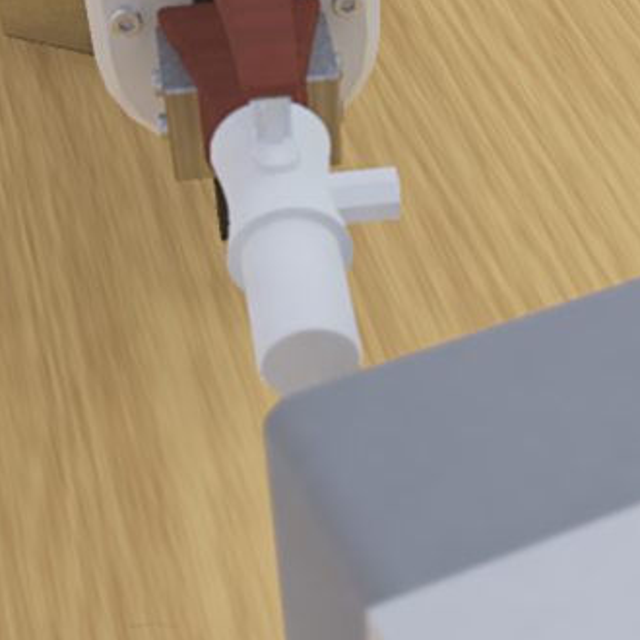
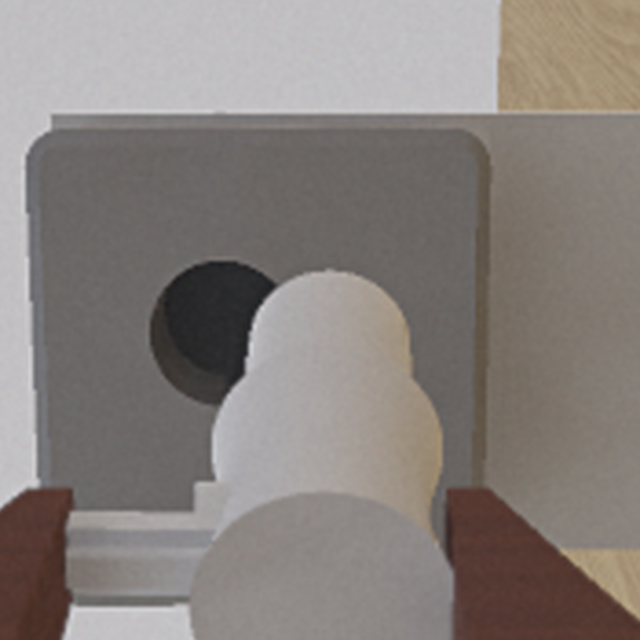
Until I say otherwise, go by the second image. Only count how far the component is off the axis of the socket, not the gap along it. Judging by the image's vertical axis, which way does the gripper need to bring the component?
Down
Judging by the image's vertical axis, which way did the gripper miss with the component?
Up
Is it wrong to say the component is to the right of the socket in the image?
No
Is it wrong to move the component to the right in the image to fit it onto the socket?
Yes
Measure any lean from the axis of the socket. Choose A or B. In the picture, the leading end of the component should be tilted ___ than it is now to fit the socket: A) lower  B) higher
A
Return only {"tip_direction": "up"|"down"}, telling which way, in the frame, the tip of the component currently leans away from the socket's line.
{"tip_direction": "up"}
